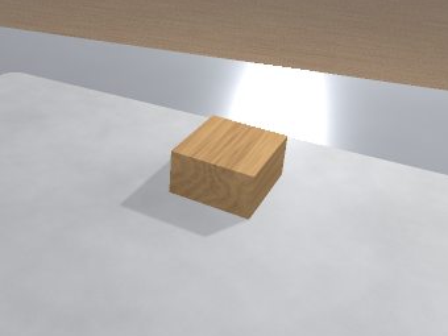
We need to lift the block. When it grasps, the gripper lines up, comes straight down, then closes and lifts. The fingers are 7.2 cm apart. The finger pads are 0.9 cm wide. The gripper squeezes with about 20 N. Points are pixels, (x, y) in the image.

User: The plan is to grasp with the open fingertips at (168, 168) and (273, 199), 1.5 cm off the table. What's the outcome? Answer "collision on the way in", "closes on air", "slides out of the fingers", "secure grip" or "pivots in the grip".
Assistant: secure grip
